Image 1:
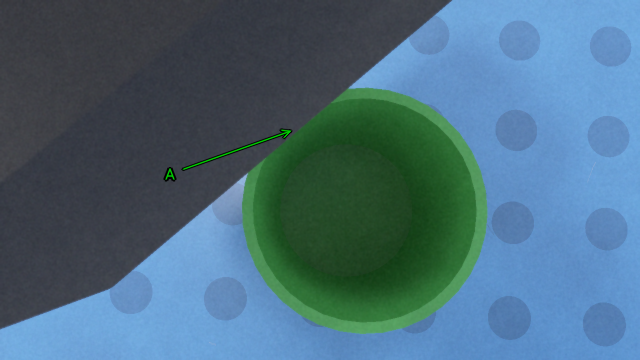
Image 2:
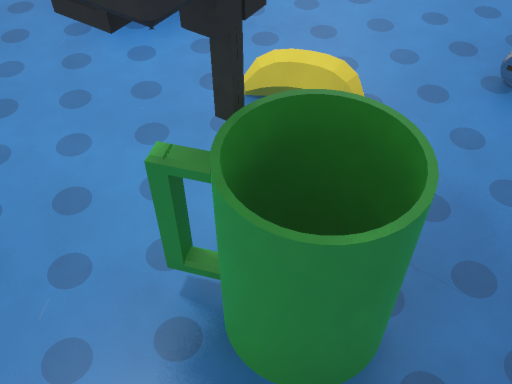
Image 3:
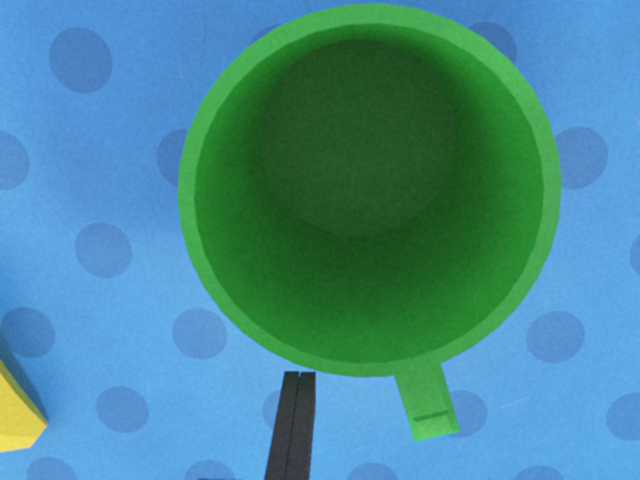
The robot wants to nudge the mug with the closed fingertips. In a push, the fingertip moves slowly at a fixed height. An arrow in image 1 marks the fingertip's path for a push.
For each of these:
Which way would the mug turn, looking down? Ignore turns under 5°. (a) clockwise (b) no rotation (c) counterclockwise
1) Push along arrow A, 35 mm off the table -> a
